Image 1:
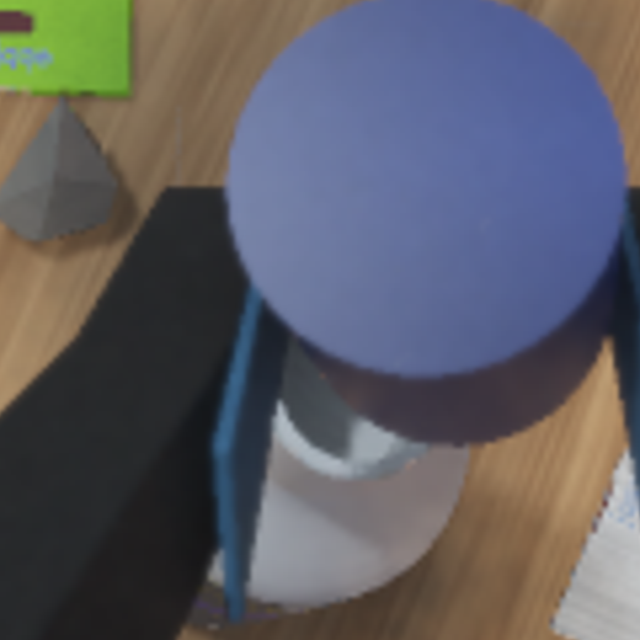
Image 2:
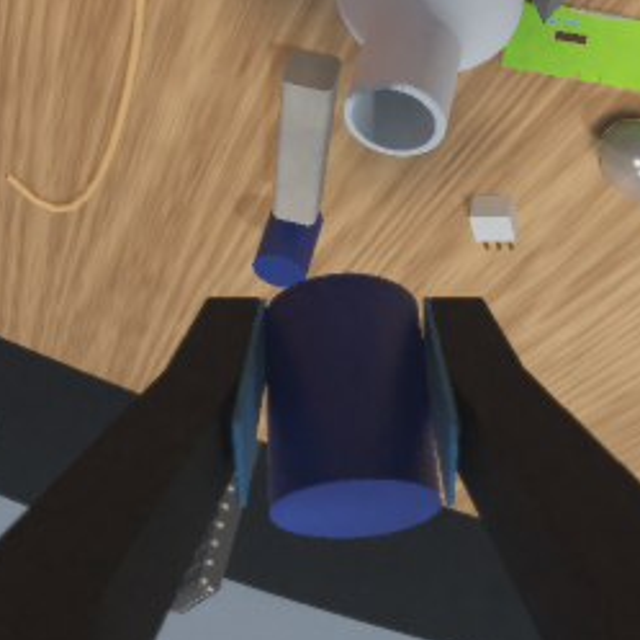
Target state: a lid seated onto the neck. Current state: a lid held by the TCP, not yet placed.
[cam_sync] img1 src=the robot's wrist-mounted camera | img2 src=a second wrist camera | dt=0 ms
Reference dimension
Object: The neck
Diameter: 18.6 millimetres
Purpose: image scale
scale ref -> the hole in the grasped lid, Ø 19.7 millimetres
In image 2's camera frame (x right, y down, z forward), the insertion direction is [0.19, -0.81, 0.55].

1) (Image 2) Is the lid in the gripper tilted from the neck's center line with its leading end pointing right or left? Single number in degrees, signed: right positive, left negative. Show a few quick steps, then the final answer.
Leading end at (341, 315)
30 mm back along its center line: (355, 505)
If it were straight, that would be at (293, 500)
The difference has a component of 61.6 px right
At about 7.41 px/mm, that's 61.6 / 7.41 = 8.3 mm
Its back end leans asin(8.3 / 30) = 16° that way, so its leading end points left
Answer: -16
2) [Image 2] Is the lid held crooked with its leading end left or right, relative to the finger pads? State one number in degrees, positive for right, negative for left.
-3
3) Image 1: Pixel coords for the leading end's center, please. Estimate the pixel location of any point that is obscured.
(455, 290)
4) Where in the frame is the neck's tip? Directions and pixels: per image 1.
(358, 381)
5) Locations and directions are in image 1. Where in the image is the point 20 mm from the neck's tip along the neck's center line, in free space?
(400, 344)
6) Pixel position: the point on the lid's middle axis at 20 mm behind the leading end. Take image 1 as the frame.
(437, 223)
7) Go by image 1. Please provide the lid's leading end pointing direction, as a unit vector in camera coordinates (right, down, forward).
[0.01, 0.28, 0.96]
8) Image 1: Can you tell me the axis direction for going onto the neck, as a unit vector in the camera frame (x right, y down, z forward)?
[-0.27, 0.26, 0.93]
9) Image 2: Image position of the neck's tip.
(393, 121)
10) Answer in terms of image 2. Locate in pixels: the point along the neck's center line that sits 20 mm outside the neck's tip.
(369, 208)
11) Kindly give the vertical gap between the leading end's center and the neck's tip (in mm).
40.5 mm
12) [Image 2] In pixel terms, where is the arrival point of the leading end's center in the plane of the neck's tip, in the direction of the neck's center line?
(393, 122)
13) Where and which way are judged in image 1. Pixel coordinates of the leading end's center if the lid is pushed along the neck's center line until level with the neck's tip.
(358, 377)
